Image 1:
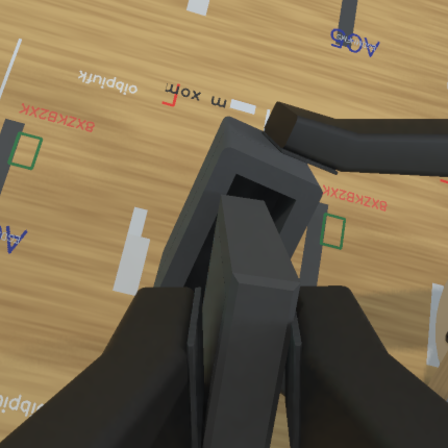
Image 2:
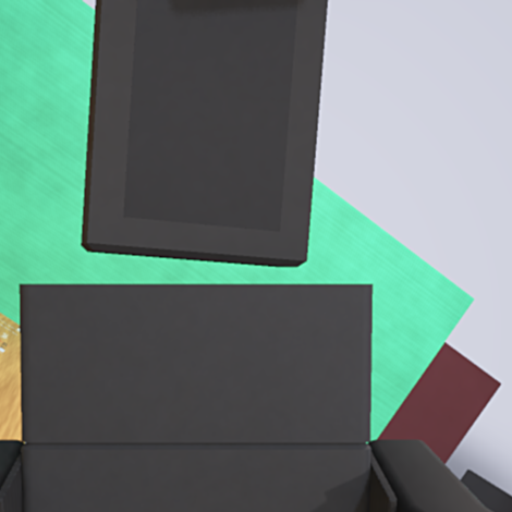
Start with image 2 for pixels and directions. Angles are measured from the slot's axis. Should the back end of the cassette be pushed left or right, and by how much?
Left, 4°
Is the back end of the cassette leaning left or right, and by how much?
Right, 4°
